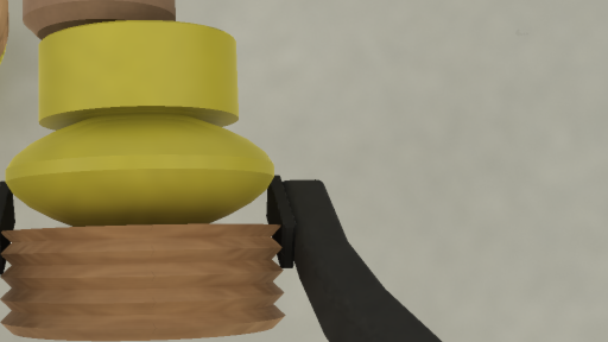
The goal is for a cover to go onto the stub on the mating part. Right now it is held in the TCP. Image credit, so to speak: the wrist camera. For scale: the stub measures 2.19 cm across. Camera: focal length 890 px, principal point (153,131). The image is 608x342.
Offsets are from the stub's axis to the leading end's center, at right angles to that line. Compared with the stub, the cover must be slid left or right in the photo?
Left
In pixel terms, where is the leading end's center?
(137,45)
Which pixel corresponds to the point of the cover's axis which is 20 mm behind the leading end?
(140,184)
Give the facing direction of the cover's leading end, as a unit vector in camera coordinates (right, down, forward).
[-0.02, -0.99, 0.13]
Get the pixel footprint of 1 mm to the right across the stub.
7.0
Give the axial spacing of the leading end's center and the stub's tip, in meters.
0.0015
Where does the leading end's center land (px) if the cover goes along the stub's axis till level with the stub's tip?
(137,34)
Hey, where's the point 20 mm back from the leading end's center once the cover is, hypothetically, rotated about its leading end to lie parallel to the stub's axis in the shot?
(140,184)
